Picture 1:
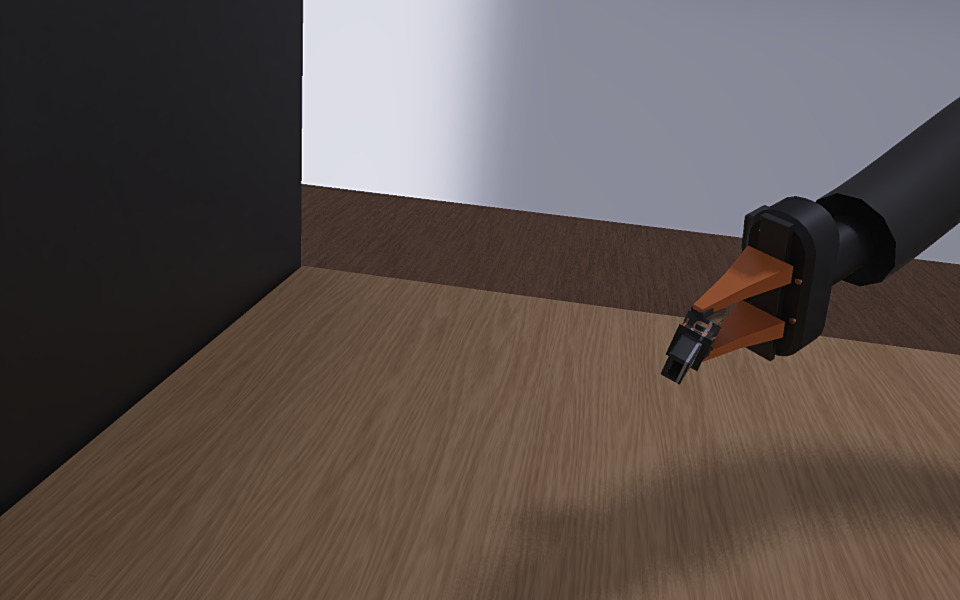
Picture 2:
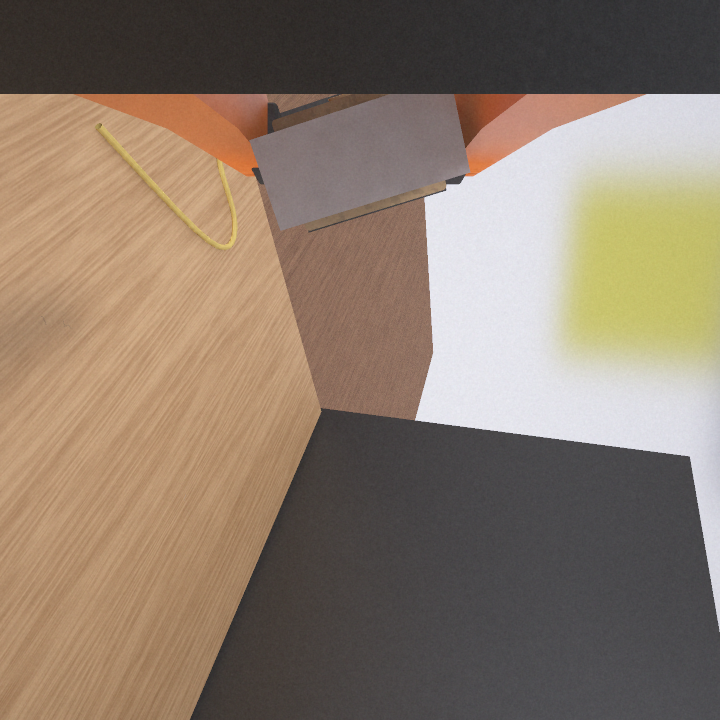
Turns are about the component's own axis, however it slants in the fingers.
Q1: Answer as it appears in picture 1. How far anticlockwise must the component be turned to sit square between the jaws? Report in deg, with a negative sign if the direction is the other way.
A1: +17
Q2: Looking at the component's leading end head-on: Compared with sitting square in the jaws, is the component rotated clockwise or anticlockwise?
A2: Clockwise
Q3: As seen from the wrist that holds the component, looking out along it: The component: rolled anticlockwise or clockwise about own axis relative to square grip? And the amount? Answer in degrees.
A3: Anticlockwise, 17°
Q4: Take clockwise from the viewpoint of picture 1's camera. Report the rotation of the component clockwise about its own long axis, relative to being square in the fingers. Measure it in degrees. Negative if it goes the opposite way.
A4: +17
